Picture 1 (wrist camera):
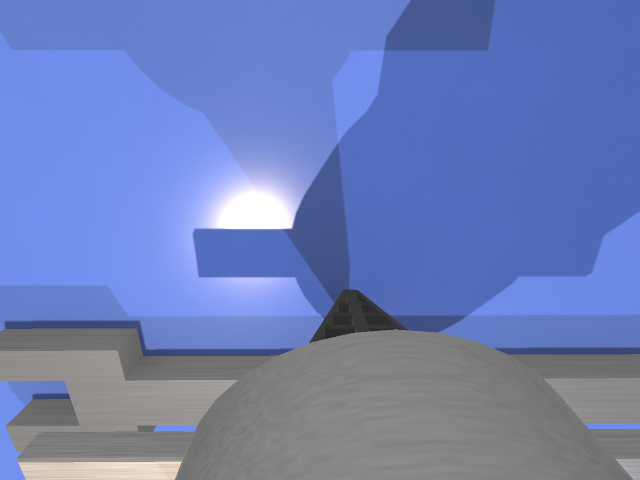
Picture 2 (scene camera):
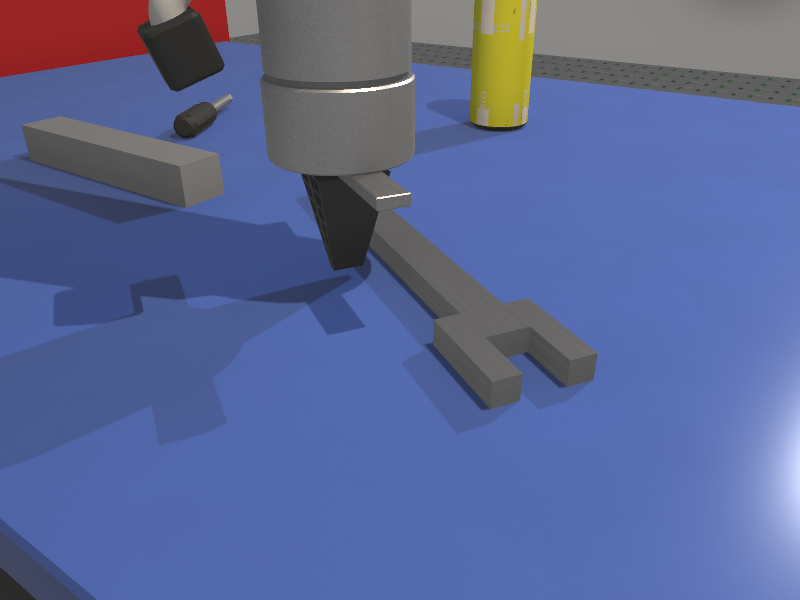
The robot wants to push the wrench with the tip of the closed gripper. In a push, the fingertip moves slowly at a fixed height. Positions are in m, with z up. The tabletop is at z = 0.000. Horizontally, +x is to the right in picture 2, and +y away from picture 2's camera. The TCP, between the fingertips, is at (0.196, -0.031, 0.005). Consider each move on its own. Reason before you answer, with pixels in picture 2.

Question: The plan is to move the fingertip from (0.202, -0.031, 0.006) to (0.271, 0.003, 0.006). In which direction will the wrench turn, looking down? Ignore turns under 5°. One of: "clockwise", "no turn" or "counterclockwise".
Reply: Center of mass: (417, 261)
Path: (358, 264) to (482, 237)
Looking along the push, its line passes 0.012 m left of the center of mass.
Pushing on the left turns it clockwise.
Answer: clockwise

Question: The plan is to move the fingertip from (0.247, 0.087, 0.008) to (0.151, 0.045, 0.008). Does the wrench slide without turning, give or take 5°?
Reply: Center of mass: (417, 261)
Path: (433, 186) to (282, 209)
Looking along the push, its line passes 0.101 m right of the center of mass.
Pushing on the right turns it counterclockwise.
Answer: No.
